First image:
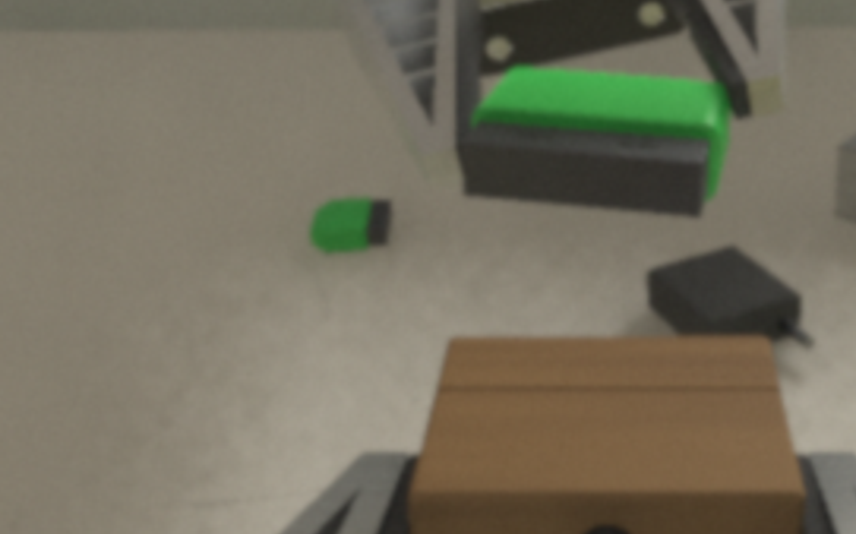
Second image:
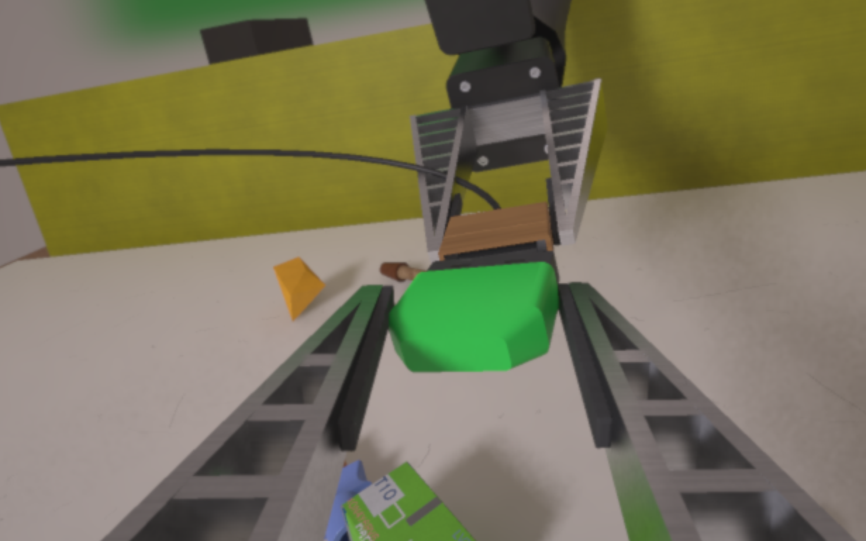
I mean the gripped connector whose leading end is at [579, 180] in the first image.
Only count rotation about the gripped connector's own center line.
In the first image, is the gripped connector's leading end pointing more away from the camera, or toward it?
toward
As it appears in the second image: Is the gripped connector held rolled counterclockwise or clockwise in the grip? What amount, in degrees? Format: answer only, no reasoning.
counterclockwise, 13 deg
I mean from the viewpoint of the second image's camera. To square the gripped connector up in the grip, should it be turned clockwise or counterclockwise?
clockwise
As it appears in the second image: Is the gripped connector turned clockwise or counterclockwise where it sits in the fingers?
counterclockwise
